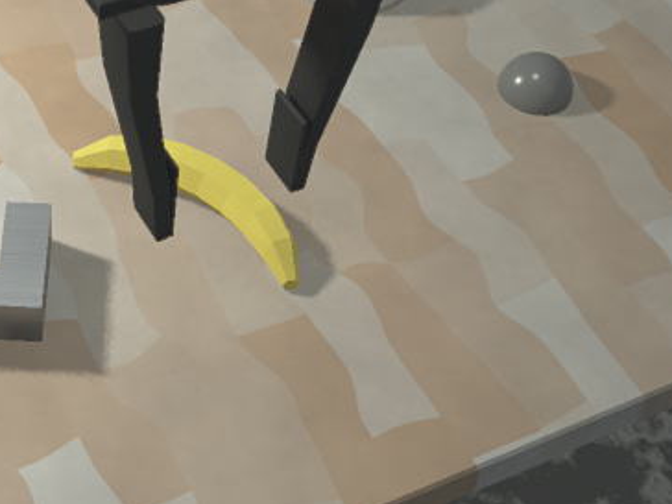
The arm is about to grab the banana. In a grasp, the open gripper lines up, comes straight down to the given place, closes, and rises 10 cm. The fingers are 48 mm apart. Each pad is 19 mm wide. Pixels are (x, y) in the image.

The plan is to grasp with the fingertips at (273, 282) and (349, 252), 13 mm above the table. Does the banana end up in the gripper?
No.
